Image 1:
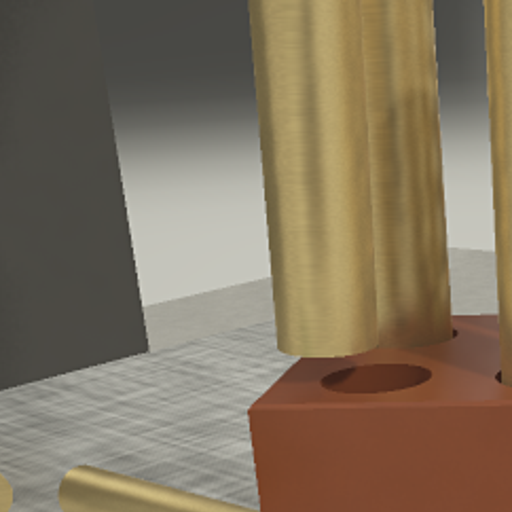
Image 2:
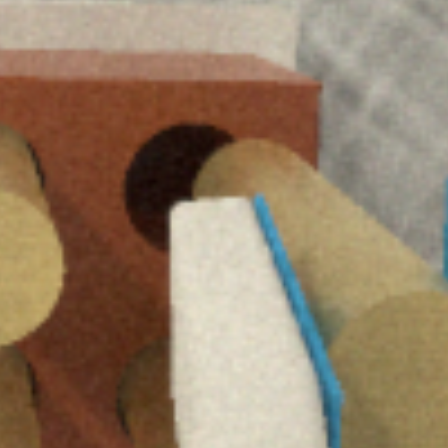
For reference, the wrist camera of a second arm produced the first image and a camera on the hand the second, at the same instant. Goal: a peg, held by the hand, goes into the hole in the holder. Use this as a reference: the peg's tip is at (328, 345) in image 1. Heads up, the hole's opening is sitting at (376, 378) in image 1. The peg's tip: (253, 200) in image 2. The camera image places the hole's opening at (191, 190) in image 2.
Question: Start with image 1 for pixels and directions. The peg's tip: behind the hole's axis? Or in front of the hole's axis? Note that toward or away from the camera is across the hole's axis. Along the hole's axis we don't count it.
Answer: behind

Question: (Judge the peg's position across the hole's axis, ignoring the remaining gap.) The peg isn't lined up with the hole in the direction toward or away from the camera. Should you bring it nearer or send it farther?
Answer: Nearer

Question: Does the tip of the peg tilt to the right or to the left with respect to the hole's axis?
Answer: left
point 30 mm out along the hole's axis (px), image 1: (358, 181)
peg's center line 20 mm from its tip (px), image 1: (319, 214)
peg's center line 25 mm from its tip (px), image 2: (282, 234)
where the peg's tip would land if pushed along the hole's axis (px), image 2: (247, 194)
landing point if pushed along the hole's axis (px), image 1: (331, 378)
